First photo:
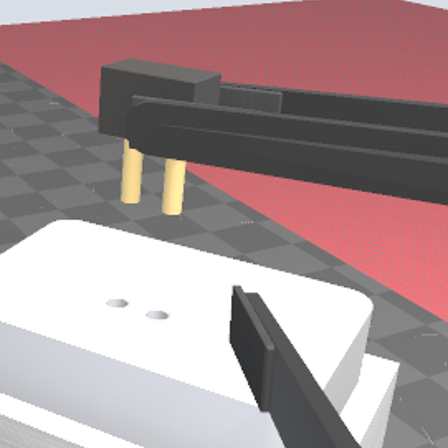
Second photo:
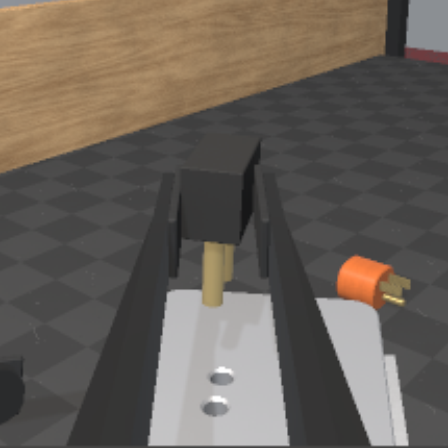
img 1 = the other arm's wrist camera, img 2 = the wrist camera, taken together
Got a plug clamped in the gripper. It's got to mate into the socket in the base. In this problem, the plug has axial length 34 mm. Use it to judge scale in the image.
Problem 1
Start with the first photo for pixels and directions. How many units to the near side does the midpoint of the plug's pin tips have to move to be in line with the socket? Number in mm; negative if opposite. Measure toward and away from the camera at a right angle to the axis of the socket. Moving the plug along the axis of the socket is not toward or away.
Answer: -1.0

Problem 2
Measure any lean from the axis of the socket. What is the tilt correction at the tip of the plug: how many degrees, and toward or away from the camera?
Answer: 2° away from the camera

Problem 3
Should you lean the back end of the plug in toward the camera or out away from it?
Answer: toward

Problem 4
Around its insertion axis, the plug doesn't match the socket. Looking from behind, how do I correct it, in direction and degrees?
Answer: Counter-clockwise by 4°

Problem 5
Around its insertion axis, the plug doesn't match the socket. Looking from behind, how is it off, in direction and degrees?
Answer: Clockwise by 4°

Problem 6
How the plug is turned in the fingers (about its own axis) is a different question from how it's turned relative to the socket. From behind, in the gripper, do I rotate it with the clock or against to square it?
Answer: against

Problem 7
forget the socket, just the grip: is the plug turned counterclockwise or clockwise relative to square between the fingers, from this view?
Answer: clockwise
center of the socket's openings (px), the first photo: x=136, y=307
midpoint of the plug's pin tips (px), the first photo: x=150, y=205
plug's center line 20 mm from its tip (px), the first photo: x=156, y=128
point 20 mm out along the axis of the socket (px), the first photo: x=140, y=238
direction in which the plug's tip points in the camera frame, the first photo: [-0.03, 0.91, 0.41]
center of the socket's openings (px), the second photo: x=218, y=391
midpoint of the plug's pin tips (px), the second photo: x=217, y=289
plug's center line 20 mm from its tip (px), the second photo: x=221, y=210
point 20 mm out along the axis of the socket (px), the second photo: x=218, y=320
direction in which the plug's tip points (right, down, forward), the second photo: [-0.04, 0.95, 0.32]
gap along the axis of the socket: 29.6 mm
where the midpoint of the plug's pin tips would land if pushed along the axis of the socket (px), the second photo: x=217, y=397
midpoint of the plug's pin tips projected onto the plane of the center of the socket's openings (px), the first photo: x=144, y=309

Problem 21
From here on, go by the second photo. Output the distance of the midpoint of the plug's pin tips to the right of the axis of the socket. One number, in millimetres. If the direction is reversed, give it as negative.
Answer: -0.2
